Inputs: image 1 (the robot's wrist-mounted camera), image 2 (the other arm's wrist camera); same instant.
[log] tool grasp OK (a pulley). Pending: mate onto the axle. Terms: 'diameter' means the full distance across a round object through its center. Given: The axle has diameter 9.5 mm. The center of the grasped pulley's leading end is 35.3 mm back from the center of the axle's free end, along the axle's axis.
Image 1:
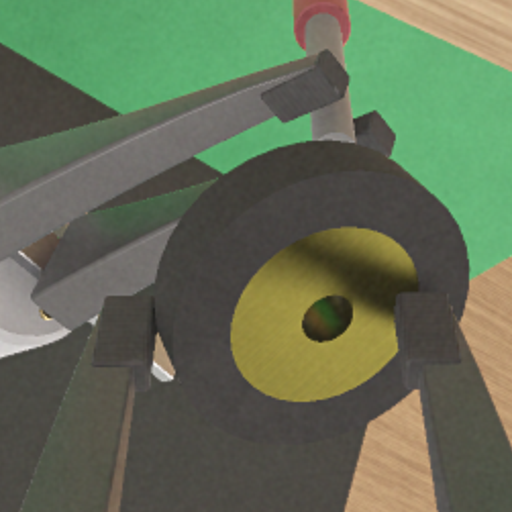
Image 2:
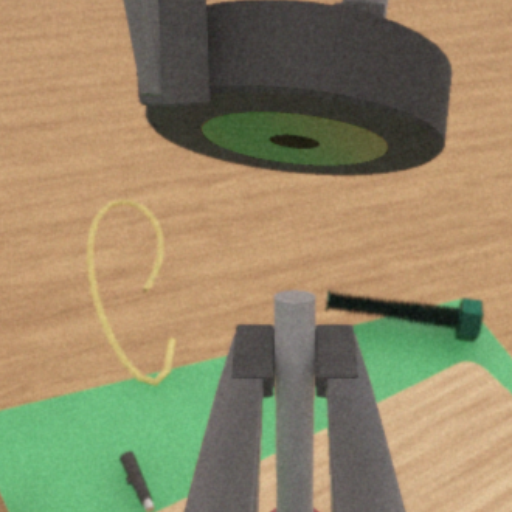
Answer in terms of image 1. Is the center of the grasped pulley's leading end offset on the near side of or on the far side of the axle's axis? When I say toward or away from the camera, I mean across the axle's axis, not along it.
far side
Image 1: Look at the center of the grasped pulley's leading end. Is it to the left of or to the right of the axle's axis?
left
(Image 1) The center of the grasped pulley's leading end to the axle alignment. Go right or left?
right
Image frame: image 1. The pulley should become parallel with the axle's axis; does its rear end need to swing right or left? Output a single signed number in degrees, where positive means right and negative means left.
-20
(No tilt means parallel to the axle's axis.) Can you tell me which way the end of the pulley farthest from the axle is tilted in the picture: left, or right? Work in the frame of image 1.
Right
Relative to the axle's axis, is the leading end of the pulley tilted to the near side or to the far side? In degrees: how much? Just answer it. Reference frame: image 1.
far side, 6°
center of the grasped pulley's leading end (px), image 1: (298, 279)
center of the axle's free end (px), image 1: (334, 151)
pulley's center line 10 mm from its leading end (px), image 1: (318, 306)
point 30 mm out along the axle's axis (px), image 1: (343, 235)
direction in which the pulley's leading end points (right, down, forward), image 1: [-0.34, -0.51, 0.79]
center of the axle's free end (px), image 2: (294, 296)
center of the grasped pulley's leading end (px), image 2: (294, 141)
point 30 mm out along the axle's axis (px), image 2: (294, 162)
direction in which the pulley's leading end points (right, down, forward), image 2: [-0.10, 1.00, 0.00]
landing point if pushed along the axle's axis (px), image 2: (294, 312)
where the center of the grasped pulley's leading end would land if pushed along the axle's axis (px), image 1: (294, 177)
